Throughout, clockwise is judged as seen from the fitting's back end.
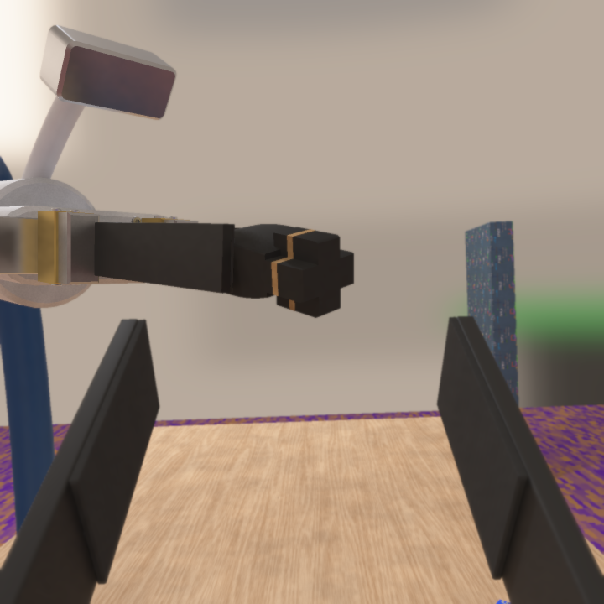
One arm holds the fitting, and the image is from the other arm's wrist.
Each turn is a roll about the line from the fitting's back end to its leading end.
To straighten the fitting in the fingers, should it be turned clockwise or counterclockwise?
counterclockwise
